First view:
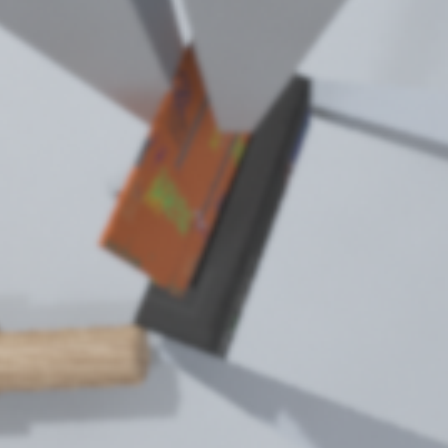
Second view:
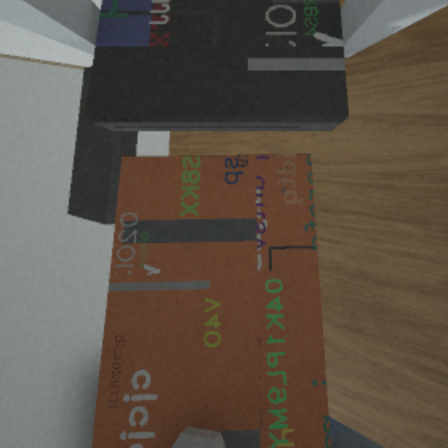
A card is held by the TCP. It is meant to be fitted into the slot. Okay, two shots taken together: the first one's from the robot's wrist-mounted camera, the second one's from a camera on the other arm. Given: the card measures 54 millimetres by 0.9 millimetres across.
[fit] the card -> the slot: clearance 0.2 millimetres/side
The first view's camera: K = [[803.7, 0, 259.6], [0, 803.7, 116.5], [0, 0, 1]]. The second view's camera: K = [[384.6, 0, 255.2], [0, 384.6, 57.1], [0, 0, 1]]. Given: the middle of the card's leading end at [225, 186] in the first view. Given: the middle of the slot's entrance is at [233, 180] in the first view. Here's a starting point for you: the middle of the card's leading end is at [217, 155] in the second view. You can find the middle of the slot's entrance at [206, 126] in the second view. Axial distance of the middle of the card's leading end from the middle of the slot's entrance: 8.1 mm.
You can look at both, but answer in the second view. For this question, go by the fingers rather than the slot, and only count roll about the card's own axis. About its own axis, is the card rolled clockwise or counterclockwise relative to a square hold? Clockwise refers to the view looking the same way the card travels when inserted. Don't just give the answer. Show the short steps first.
Across its tip, its midline runs from [127, 156] to [306, 153]
Square in the fingers, that would run from [142, 160] to [304, 149]
So it's rolled about 22° clockwise
Answer: clockwise
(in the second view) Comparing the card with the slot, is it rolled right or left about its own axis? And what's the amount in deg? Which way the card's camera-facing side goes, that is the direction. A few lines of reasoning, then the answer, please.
Across its tip, its midline runs from [127, 156] to [306, 153]
Matched to the slot, that would run from [128, 156] to [306, 153]
So it's rolled about 2° right
Answer: 2° right
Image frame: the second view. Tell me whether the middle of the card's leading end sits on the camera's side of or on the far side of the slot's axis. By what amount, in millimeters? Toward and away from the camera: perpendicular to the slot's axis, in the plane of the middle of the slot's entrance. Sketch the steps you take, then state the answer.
The second view: tip at [217, 155], slot at [206, 126]
The first view: tip at [225, 186], slot at [233, 180]
Let g be the gap along the axis, d the offset away from the second view's camera, and s the offset to the right in the second view
s ≈ 3.4 mm
In the second view it looks 7.9 mm out along the axis: 0.99 g + 0.15 d = 7.9
In the first view it looks -2.0 mm across the axis (right is positive): -0.72 d - 0.69 s = -2.0
Solving: g = 8.1 mm, d = -0.5 mm
Answer: 0.5 mm to the camera's side
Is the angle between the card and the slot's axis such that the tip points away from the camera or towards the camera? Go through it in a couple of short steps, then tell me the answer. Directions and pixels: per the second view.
If it were straight, the card would be seen about 85° from end-on
It's seen about 83° from end-on
Its back end leans 85 - 83 = 2° towards the camera, so its tip points away from the camera
Answer: away
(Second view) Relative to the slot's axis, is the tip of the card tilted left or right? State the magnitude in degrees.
1° left
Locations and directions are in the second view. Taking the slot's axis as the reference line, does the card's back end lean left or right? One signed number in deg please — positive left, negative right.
-1
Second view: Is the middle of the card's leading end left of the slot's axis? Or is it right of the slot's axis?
right
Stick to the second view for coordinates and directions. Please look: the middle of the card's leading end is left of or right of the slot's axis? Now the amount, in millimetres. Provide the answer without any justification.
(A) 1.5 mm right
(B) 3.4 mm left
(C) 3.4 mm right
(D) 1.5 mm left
C
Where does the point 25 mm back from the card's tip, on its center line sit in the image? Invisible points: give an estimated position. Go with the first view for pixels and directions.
[218, 161]
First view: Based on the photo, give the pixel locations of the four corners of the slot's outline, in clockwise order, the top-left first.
[267, 84], [272, 86], [196, 284], [191, 282]
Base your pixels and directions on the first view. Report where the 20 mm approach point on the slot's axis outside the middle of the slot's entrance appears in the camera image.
[226, 159]
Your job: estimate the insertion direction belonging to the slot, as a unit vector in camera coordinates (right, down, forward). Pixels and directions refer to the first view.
[0.04, 0.31, 0.95]
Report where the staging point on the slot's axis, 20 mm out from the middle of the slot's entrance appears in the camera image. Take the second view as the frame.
[203, 199]
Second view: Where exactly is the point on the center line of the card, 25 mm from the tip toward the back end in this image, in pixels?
[215, 252]
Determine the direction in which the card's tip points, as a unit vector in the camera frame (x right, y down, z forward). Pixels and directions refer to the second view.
[-0.02, -0.93, 0.36]
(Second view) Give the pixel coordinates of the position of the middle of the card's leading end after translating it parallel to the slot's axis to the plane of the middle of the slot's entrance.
[218, 126]
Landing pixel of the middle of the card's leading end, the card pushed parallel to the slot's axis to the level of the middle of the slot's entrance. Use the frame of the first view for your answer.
[228, 193]
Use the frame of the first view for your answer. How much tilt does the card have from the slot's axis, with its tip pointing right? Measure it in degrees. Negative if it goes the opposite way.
-1
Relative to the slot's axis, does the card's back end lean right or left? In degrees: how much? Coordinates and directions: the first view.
1° right
